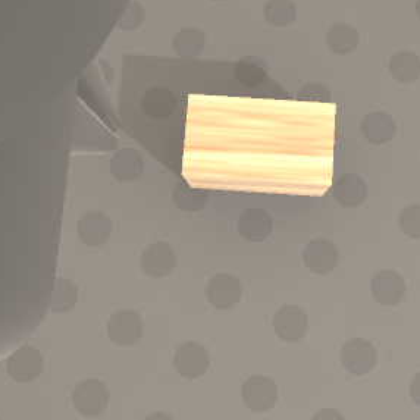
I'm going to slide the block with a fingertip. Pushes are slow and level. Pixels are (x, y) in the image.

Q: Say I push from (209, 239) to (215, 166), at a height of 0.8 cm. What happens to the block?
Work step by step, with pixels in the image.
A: In the image, it goes mostly up.
The center of mass is at (259, 148).
The push's line passes left of the center of mass.
Pushing up, left of the center of mass, turns it clockwise.
Answer: It slides, and turns clockwise by about 30° (seen from above).
